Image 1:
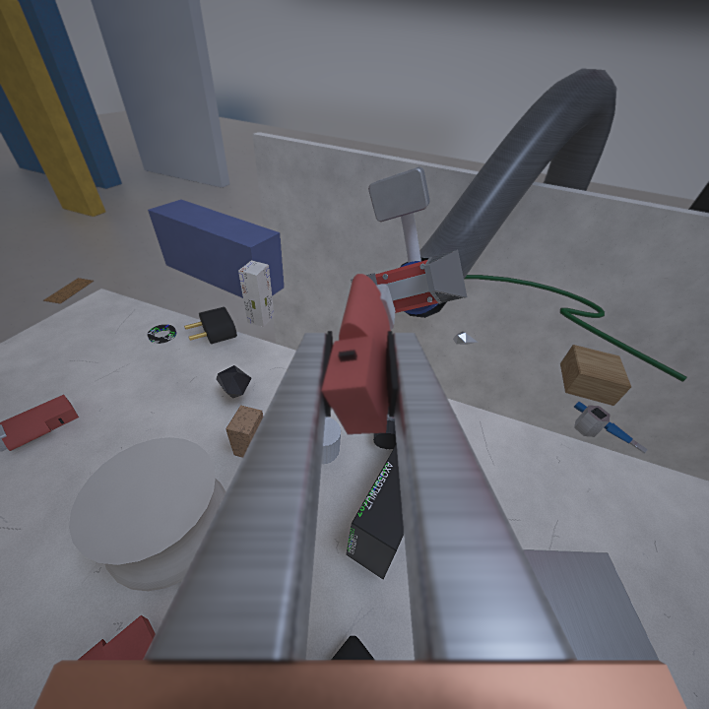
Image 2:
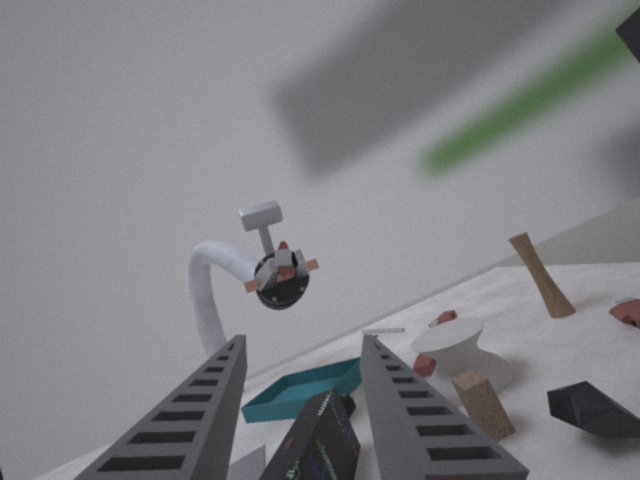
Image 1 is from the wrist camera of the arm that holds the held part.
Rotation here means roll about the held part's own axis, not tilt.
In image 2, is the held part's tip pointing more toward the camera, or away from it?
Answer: Toward
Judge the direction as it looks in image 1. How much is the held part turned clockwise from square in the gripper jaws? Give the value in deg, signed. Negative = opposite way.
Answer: -17
